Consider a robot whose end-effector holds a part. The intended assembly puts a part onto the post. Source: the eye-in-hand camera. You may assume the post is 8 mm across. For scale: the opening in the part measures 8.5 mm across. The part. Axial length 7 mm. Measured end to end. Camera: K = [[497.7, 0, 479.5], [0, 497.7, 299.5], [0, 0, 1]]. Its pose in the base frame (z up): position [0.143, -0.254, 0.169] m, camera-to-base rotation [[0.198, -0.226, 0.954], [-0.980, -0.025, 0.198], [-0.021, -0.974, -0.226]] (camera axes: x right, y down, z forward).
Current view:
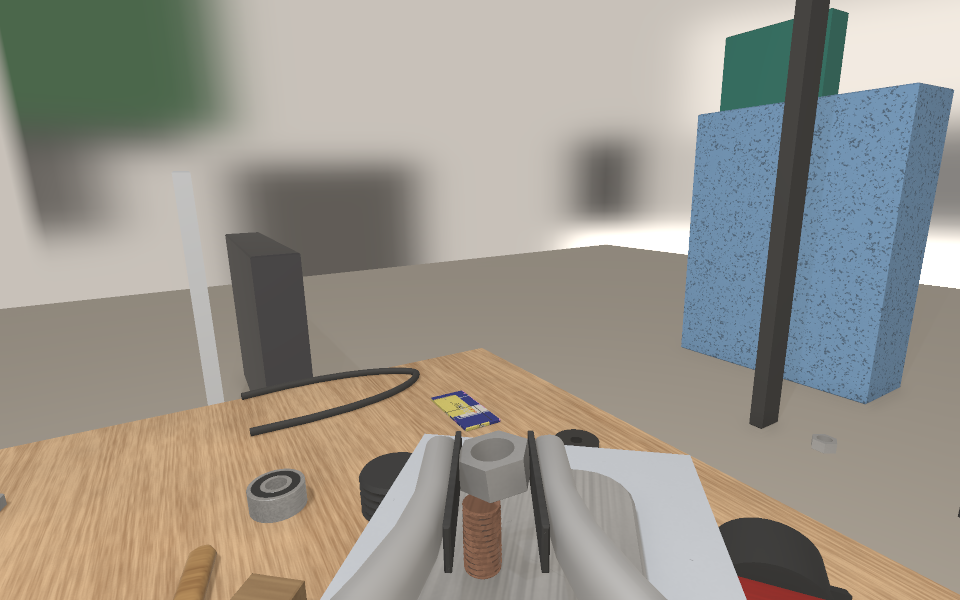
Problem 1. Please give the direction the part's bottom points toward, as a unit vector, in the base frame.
[0.02, -0.11, -0.99]

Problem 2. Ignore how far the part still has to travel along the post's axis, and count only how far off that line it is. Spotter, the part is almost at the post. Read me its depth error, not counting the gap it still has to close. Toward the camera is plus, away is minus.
+1 mm

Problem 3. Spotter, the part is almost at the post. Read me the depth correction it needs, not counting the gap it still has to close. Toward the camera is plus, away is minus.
-1 mm

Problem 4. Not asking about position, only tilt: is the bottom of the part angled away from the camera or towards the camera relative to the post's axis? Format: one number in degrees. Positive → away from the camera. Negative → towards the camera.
0.0

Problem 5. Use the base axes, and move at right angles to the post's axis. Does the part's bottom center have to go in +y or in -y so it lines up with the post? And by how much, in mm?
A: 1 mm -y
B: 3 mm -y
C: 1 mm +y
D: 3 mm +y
D

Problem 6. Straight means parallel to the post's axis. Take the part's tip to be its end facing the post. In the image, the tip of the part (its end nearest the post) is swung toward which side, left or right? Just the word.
right

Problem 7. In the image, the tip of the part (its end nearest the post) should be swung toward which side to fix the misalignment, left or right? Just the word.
left
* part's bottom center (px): [497, 480]
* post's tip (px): [481, 501]
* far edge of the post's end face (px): [481, 490]
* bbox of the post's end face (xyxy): [462, 490, 500, 514]
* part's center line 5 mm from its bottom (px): [493, 457]
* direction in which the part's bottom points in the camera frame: [0.14, 0.96, 0.22]
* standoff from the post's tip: 5 mm
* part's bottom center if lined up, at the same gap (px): [480, 477]
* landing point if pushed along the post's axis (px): [497, 504]
